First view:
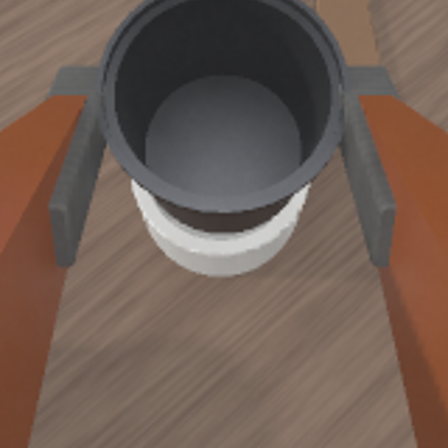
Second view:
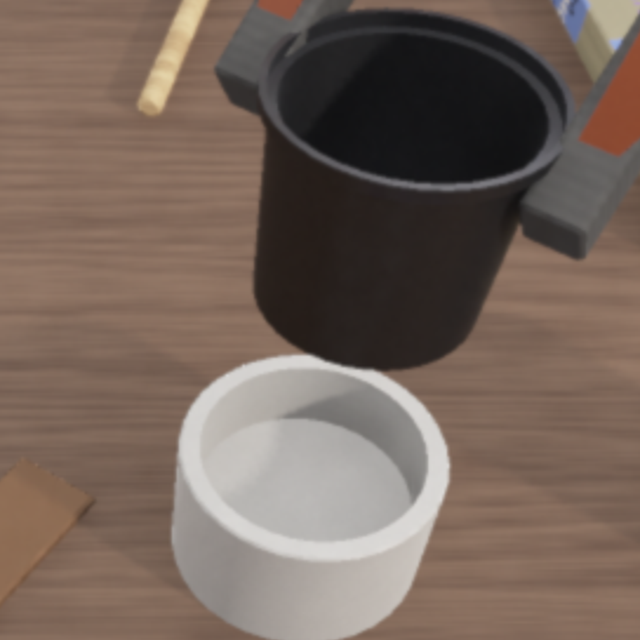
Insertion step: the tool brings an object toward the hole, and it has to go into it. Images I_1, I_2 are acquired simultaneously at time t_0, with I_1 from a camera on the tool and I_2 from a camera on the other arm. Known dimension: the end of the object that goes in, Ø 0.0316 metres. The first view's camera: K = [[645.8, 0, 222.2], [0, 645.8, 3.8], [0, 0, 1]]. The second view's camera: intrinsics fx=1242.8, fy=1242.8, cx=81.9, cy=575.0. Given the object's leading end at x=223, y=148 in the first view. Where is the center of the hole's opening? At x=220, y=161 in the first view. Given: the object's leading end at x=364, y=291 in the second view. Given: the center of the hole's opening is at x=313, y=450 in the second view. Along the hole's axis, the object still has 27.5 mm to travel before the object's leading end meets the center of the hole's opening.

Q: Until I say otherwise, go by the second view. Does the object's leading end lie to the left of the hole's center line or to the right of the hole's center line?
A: right
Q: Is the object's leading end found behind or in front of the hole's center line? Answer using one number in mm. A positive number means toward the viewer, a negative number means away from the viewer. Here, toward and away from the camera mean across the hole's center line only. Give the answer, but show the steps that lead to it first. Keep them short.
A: The second view: bottom at x=364, y=291, hole at x=313, y=450
The first view: bottom at x=223, y=148, hole at x=220, y=161
Let g be the gap along the axis, d the offset away from the second view's camera, and s the offset to the right in the second view
s ≈ 2.2 mm
In the second view it looks 23.1 mm out along the axis: 0.66 g + 0.75 d - 0.01 s = 23.1
In the first view it looks 2.4 mm out along the axis: 0.33 g - 0.87 d - 0.36 s = 2.4
Solving: g = 27.4 mm, d = 6.7 mm
Answer: -6.7
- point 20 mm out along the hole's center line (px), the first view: x=220, y=128
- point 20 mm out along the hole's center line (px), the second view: x=333, y=359
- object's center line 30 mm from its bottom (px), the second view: x=413, y=100
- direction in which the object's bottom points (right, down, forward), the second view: [-0.01, 0.59, 0.81]
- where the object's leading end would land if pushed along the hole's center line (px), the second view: x=334, y=422
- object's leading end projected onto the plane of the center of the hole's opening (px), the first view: x=223, y=190
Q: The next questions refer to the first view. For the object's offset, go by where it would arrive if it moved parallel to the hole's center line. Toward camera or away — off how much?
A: 6.9 mm toward the camera.
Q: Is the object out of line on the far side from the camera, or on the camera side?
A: On the camera side, 6.9 mm.
